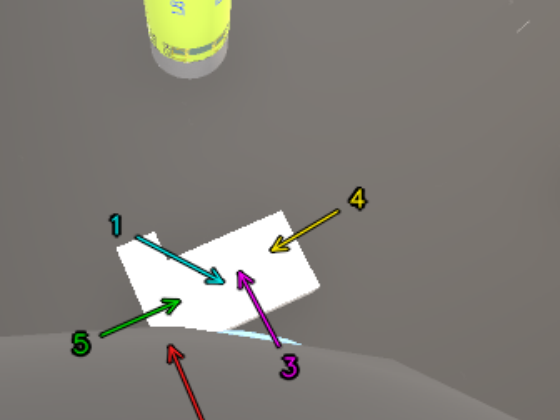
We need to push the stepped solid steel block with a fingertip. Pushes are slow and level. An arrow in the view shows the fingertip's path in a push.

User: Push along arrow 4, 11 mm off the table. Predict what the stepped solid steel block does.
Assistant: It slides along with almost no turn.
